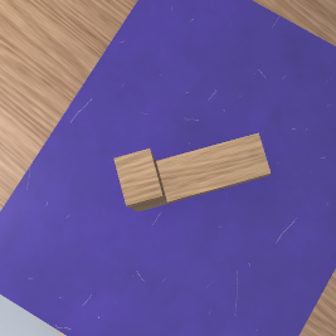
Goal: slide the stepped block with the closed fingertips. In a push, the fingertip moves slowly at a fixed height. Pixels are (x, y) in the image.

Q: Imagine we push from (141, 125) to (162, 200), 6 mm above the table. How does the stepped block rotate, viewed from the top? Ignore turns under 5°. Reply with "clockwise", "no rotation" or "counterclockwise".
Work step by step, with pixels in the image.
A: In the image, it goes mostly down.
The center of mass is at (175, 176).
The push's line passes left of the center of mass.
Pushing down, left of the center of mass, turns it counterclockwise.
Answer: counterclockwise
